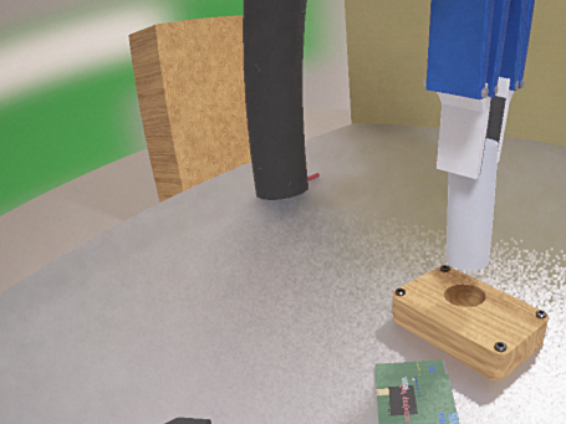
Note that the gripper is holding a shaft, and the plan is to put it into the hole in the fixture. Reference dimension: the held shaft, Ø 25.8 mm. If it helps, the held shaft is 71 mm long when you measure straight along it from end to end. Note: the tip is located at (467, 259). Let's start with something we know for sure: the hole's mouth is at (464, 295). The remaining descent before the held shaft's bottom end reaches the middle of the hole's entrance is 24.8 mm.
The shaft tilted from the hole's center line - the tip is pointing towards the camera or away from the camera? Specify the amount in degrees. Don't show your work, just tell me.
0 degrees
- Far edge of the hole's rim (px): (465, 284)
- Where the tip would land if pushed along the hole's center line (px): (464, 295)
